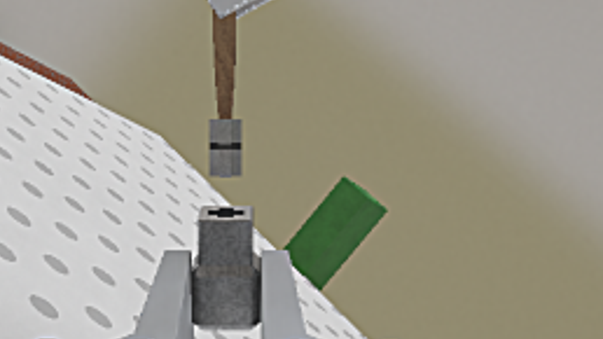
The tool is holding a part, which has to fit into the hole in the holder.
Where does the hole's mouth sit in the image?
(225, 212)

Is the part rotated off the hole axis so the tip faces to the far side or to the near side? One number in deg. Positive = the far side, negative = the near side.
-9

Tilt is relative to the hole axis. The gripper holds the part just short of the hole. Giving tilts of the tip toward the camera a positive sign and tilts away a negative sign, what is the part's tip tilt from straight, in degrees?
+9°

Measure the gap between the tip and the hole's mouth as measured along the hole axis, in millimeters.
7.9

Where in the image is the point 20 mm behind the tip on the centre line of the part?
(225, 76)

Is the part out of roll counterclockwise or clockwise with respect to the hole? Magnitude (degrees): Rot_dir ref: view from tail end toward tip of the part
Hard to tell from this view: probably between 27 deg clockwise and 8 deg counterclockwise. A closer look or another angle would help.

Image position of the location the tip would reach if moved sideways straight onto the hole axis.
(225, 174)

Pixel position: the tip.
(225, 176)

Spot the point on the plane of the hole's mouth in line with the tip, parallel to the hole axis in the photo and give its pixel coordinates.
(226, 214)

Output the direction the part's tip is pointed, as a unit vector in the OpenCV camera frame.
[0.01, 0.99, 0.15]

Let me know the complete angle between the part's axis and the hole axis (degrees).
9

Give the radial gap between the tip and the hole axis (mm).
1.5
